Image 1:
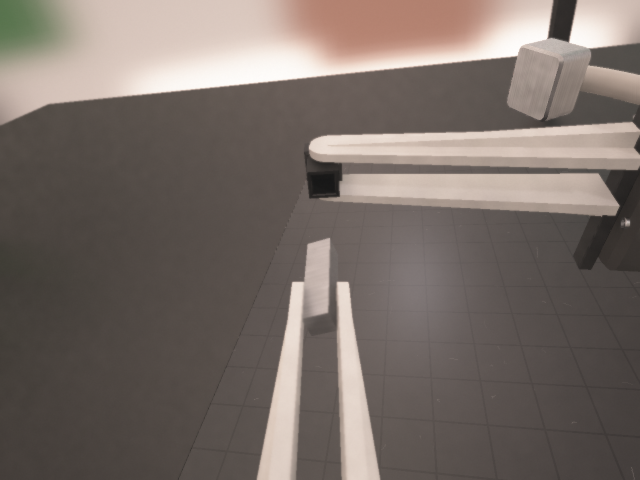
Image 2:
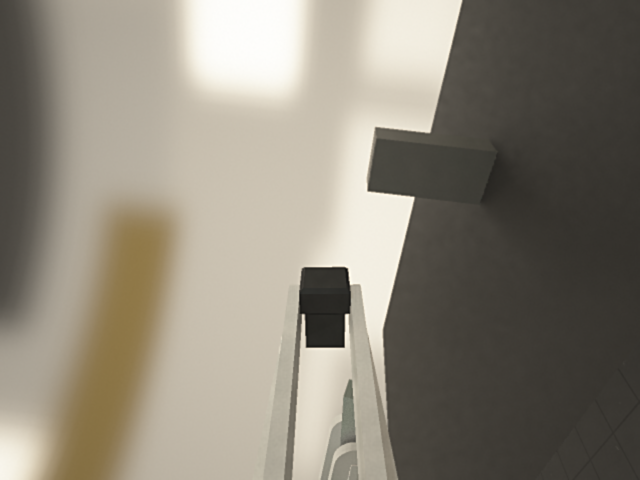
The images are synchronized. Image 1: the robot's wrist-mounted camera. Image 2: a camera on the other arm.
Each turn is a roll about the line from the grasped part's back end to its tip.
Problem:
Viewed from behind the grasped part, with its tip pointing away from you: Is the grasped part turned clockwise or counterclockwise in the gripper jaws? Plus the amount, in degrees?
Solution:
21° counterclockwise
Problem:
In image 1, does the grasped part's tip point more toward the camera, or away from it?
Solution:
away
